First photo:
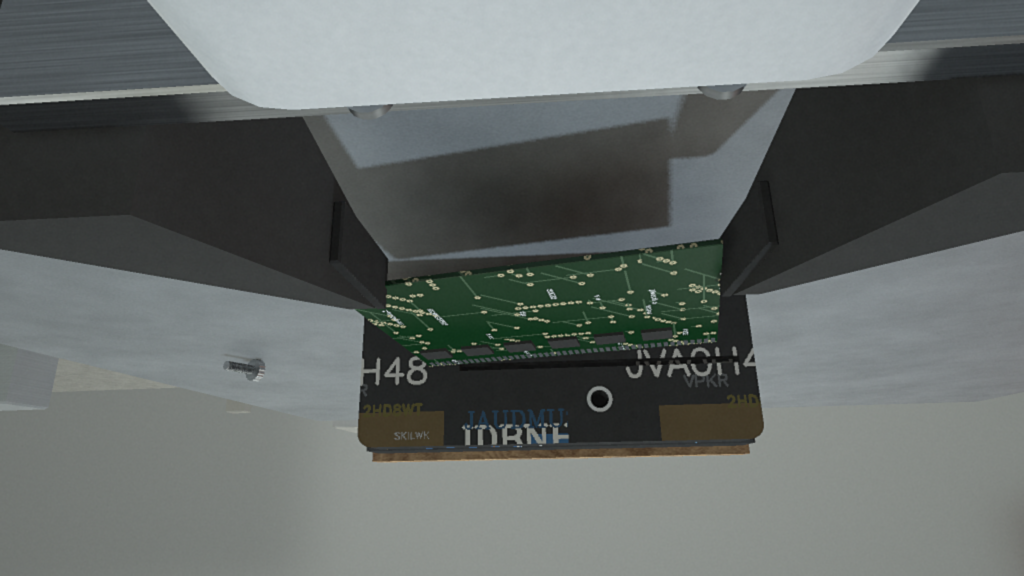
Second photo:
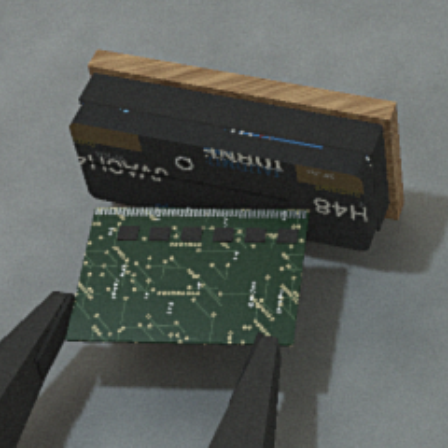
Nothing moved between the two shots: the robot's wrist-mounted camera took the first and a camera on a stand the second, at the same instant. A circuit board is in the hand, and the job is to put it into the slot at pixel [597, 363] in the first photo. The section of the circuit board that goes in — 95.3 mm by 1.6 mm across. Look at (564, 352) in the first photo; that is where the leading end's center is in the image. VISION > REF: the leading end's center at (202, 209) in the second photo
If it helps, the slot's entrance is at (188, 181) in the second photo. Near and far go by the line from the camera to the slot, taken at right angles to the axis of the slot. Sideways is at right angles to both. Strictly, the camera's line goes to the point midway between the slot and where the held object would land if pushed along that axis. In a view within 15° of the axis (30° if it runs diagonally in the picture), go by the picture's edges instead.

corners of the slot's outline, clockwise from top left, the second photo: (91, 161), (286, 198), (286, 201), (92, 164)
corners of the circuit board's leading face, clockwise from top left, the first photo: (436, 361), (708, 337), (708, 342), (436, 366)
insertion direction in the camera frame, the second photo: [0.25, -0.68, 0.69]
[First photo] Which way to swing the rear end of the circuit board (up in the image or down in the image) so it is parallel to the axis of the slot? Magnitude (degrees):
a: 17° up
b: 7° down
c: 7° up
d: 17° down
b
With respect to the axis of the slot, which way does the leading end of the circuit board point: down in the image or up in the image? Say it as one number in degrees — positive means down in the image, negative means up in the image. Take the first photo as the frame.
7
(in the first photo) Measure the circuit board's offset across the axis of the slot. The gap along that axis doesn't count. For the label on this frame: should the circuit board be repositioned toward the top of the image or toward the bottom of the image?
Bottom
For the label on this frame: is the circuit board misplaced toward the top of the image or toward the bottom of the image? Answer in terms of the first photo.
Top
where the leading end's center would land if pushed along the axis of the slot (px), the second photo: (212, 187)
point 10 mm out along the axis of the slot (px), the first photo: (599, 357)
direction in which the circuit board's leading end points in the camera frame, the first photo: [0.27, 0.41, 0.87]
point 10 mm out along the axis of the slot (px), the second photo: (179, 198)
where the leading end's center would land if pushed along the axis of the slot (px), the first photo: (564, 360)
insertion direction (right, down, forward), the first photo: [0.07, 0.31, 0.95]
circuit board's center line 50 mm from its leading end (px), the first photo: (526, 291)
